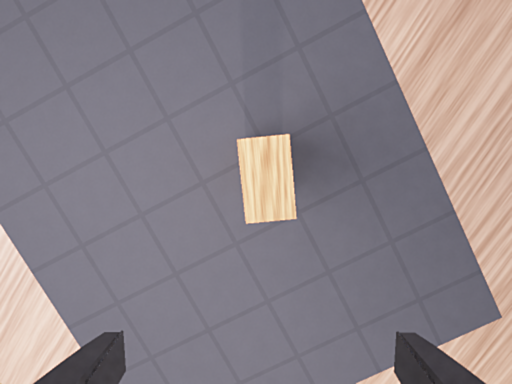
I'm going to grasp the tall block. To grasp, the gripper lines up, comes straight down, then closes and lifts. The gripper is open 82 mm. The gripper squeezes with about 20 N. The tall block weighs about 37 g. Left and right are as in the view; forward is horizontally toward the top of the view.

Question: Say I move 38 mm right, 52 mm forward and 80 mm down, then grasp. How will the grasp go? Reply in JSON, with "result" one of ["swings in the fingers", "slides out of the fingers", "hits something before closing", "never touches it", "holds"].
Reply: {"result": "hits something before closing"}

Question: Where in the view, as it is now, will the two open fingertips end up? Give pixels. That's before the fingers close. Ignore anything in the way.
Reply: (253, 161) and (415, 161)

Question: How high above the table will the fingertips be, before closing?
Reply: 48 mm
